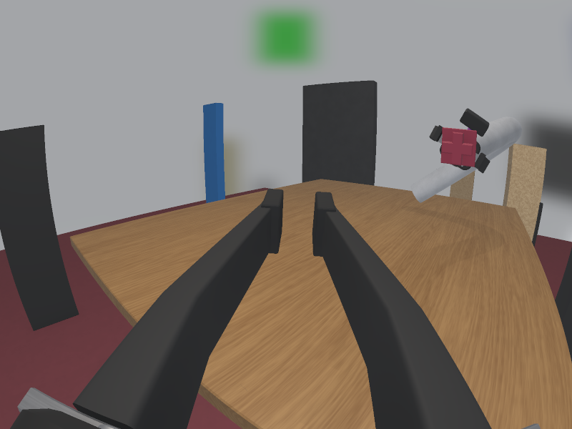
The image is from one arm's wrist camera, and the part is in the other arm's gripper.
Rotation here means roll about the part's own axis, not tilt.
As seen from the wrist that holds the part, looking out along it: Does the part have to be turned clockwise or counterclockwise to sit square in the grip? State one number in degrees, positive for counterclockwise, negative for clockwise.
+26.5
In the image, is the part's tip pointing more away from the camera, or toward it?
toward
